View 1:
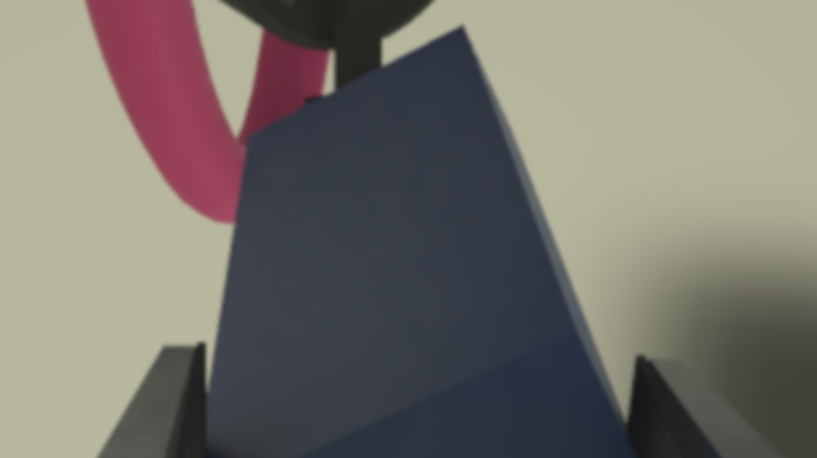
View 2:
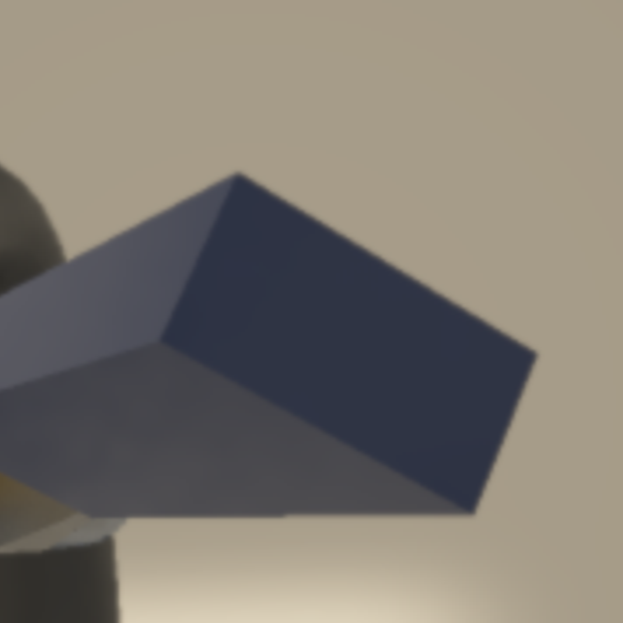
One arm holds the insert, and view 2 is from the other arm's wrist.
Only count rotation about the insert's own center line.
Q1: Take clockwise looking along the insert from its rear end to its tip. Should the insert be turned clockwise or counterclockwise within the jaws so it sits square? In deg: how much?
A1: Clockwise, 29°
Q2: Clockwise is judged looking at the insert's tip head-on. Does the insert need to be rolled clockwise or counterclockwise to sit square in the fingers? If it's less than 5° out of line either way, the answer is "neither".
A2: Counterclockwise
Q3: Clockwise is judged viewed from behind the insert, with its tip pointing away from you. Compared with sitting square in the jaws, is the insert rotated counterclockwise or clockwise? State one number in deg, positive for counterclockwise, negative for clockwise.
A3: 29
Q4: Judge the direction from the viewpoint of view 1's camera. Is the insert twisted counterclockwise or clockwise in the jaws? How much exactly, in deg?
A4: Counterclockwise, 29°
